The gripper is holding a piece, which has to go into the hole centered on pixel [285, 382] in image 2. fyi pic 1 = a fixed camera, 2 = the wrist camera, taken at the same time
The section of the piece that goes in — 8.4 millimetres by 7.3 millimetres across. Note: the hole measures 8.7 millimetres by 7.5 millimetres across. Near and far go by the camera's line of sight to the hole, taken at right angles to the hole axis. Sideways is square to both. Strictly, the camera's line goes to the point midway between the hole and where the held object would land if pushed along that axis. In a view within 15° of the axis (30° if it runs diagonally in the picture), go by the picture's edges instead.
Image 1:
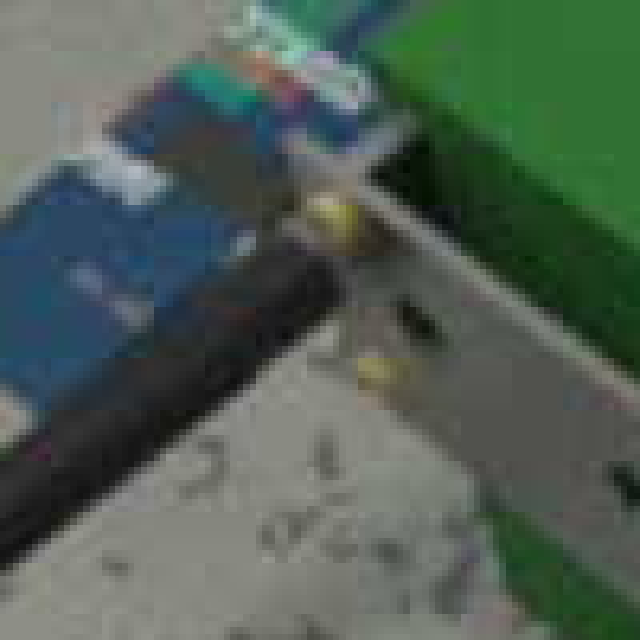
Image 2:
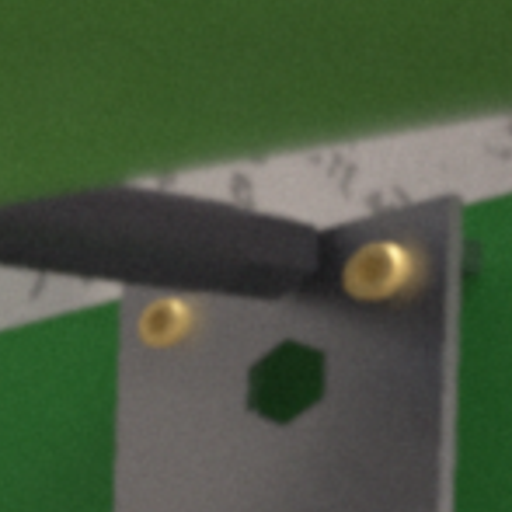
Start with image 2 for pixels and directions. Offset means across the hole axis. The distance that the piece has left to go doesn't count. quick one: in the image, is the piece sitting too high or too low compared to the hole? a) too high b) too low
a
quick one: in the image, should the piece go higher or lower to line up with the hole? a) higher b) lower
b
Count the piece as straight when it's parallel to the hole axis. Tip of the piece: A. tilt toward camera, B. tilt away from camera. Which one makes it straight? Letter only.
A
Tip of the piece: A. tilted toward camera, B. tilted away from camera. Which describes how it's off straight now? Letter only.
B
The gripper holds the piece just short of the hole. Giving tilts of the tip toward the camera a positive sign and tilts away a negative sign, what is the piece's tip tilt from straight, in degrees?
-2.5°
